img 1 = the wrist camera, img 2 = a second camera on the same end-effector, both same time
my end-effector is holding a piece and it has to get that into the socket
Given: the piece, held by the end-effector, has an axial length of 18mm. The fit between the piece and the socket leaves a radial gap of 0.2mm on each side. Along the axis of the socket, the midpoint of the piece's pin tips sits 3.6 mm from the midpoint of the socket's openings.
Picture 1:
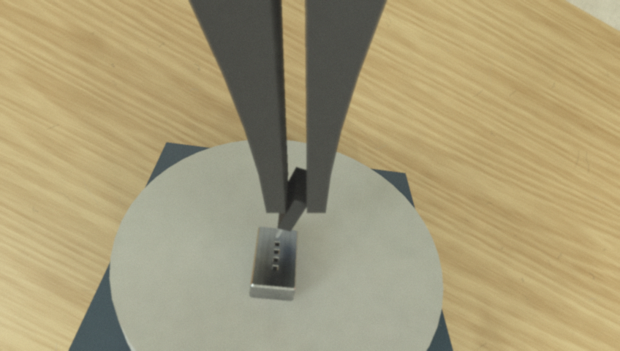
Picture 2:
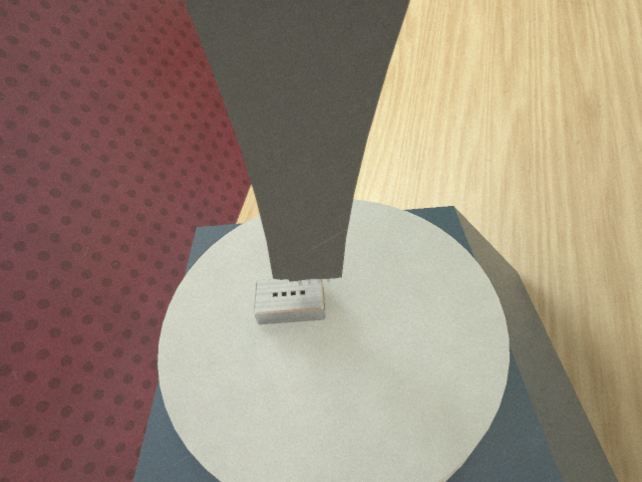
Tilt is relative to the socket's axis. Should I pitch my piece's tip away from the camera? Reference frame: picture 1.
No.

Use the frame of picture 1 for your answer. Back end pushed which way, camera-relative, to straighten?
Away from the camera.

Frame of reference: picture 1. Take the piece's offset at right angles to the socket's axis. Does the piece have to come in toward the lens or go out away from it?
in

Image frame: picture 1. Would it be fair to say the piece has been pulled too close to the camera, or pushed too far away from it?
pushed

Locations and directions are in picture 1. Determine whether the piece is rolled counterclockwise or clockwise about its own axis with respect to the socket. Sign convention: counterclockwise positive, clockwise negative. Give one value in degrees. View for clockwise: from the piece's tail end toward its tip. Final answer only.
0

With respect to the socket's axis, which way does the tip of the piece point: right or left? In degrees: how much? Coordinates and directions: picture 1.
Left, 13°
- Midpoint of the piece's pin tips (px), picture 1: x=278, y=224
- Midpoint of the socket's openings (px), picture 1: x=276, y=255
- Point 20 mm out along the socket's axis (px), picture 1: x=284, y=205
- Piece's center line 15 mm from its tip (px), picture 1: x=297, y=192
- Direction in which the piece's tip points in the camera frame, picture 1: [-0.37, 0.62, 0.69]
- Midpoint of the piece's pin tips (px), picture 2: x=314, y=282
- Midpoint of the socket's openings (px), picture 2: x=288, y=293
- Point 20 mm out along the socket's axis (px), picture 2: x=276, y=245
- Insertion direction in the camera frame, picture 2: [0.08, 0.67, 0.73]
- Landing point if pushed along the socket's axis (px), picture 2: x=315, y=290
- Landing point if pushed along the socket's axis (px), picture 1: x=276, y=232

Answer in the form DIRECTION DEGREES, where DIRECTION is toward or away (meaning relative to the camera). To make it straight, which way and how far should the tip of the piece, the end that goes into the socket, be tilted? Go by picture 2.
toward 12

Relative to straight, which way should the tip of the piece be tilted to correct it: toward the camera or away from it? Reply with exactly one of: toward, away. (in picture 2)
toward

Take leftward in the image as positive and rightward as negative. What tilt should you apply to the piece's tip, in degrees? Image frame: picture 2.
7°
